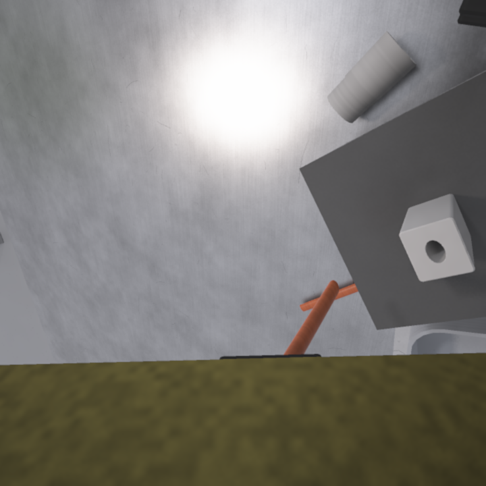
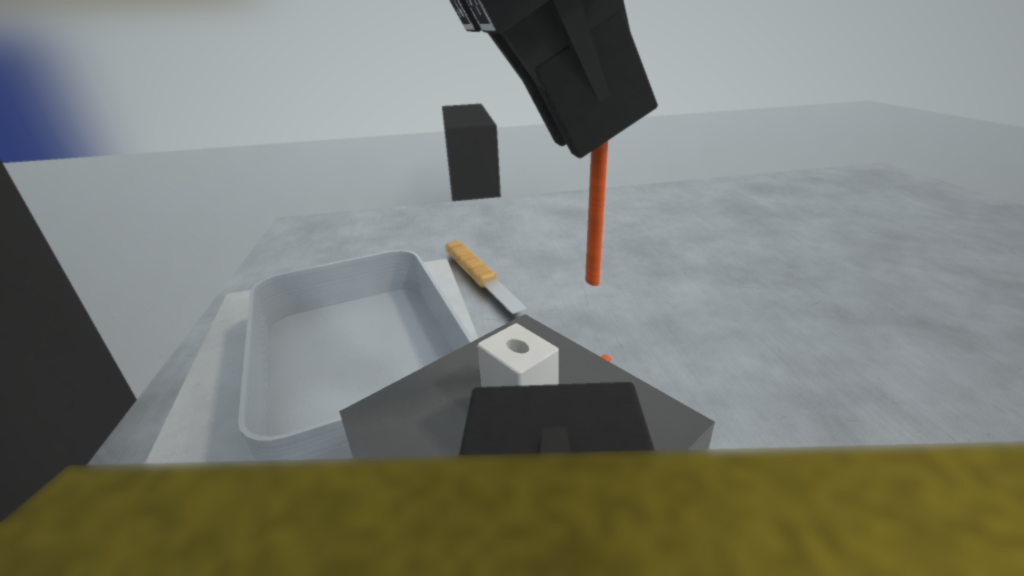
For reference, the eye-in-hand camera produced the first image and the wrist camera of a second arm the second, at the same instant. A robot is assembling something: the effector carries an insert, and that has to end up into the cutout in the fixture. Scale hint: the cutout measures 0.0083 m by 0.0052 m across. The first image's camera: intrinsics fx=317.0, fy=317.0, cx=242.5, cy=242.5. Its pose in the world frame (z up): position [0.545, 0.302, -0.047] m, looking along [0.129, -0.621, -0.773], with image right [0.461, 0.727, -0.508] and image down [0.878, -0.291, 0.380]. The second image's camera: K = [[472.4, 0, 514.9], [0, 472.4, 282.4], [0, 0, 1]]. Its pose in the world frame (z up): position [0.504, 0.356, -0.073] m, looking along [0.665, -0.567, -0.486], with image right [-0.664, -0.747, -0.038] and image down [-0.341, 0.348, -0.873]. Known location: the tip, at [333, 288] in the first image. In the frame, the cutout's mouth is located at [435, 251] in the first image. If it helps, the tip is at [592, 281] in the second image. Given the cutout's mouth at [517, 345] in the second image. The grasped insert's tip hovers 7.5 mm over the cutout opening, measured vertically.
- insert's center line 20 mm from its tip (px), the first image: [314, 319]
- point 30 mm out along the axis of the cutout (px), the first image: [430, 300]
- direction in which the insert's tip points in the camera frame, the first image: [0.52, -0.41, 0.75]
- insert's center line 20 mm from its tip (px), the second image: [595, 223]
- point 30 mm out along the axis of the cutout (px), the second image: [513, 253]
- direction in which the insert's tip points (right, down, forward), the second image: [0.03, 0.89, 0.45]
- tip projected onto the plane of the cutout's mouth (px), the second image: [591, 300]
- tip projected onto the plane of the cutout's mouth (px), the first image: [339, 279]

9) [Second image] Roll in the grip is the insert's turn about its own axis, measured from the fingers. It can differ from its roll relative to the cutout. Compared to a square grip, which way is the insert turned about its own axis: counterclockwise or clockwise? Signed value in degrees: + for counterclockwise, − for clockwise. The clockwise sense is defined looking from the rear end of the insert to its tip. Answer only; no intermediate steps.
0.1

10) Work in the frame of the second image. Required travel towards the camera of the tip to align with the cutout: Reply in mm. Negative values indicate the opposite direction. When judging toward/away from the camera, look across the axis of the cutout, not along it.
26.0

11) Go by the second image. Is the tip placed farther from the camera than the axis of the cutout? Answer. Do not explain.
yes

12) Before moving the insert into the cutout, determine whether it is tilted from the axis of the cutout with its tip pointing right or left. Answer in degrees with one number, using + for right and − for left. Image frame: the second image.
-0.5

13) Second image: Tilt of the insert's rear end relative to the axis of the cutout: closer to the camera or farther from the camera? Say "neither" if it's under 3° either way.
neither

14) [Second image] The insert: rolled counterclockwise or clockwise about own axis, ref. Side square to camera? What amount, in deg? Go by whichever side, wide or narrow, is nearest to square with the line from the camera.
23.7° counterclockwise

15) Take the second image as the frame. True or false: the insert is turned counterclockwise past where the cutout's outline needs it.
False

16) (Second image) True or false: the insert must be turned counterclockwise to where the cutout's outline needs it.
True

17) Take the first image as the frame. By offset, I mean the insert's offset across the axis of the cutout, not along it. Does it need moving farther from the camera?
No.
